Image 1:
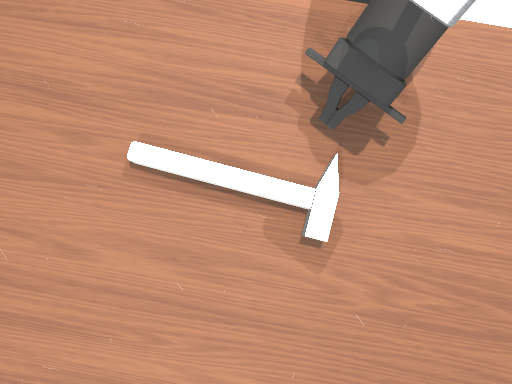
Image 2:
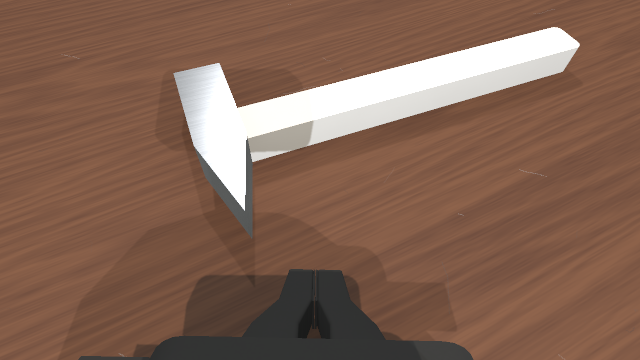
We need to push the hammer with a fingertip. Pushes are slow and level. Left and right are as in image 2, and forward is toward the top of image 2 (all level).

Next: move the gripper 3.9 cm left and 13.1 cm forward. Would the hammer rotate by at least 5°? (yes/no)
yes
